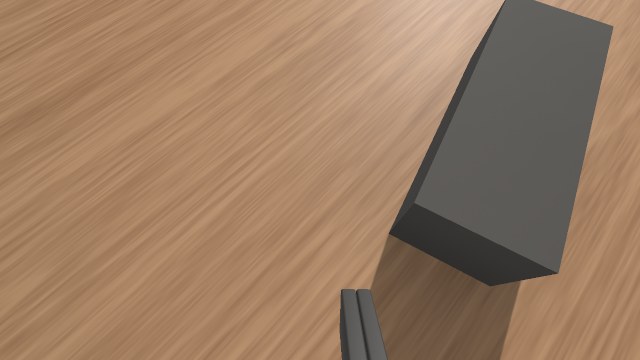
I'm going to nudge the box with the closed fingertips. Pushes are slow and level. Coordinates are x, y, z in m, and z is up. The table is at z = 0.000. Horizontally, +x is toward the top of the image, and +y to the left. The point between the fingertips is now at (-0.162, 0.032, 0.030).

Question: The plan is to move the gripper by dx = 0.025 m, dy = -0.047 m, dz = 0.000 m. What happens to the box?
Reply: It slides, and turns counterclockwise by about 10° (seen from above).

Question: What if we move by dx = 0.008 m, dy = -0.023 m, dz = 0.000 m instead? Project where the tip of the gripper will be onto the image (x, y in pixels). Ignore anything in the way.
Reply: (432, 280)

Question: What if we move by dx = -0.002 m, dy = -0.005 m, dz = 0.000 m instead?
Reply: (372, 317)
